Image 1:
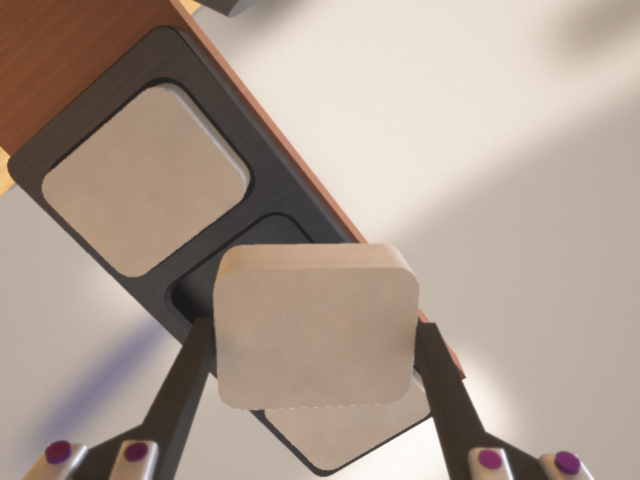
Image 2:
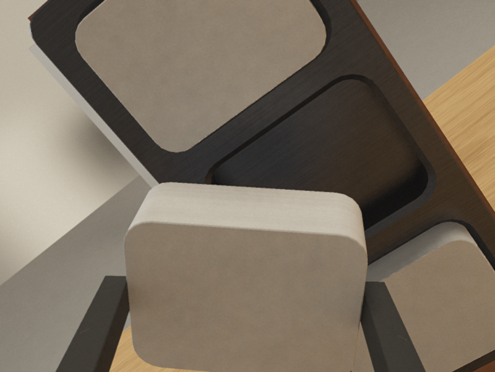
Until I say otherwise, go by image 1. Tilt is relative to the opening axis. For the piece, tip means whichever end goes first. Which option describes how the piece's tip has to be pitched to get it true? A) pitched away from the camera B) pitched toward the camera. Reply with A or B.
B
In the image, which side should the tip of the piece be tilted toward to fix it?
Right
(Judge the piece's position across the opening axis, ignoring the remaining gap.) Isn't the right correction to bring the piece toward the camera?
No
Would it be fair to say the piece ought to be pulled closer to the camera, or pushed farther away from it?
pushed
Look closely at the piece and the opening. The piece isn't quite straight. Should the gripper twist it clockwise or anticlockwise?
anticlockwise
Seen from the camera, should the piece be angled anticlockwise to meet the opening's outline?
Yes
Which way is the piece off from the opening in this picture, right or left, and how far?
Right, 19 mm
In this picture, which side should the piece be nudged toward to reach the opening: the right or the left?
It should be nudged toward the left.
